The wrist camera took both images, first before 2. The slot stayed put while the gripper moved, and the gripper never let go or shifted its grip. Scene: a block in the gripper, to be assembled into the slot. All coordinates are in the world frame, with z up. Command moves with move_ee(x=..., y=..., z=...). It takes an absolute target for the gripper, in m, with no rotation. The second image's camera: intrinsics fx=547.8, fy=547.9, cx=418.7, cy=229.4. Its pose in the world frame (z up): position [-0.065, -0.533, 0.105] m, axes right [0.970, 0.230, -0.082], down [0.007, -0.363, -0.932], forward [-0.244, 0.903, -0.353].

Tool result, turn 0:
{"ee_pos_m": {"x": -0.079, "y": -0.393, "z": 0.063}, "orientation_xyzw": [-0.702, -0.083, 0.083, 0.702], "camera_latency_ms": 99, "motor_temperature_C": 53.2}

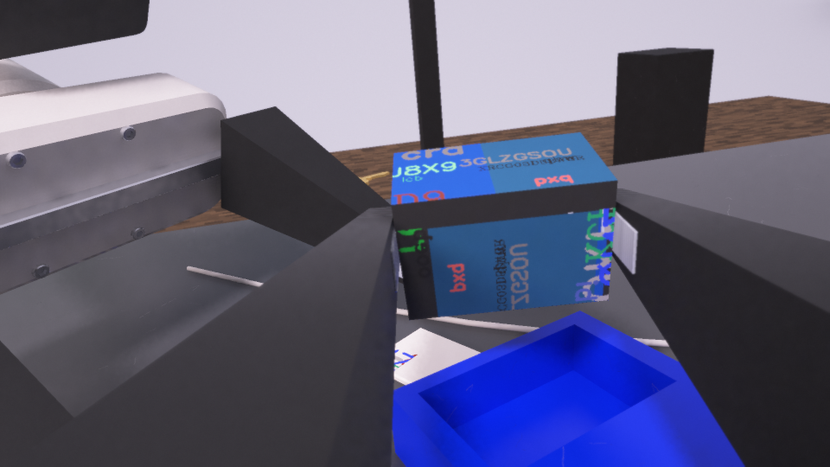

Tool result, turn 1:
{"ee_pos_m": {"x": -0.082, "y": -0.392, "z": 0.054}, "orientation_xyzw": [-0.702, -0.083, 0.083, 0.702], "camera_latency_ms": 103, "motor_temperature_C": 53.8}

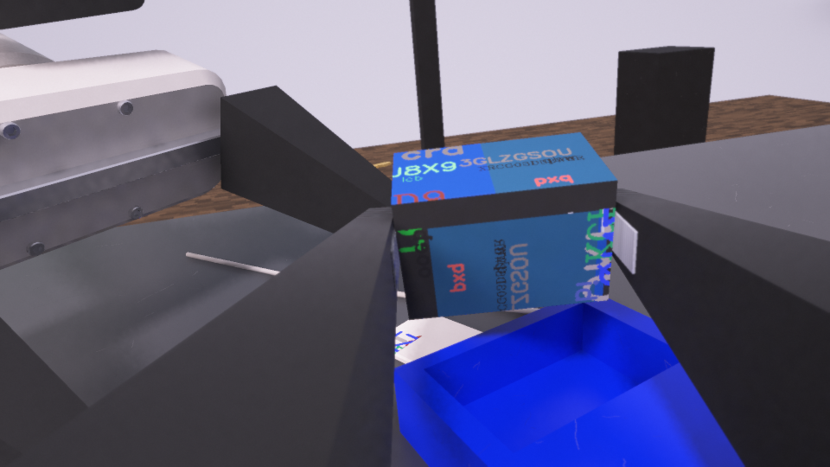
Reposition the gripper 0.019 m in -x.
move_ee(x=-0.101, y=-0.392, z=0.054)
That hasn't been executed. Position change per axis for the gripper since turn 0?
{"x": -0.003, "y": 0.001, "z": -0.009}
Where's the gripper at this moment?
{"x": -0.082, "y": -0.392, "z": 0.054}
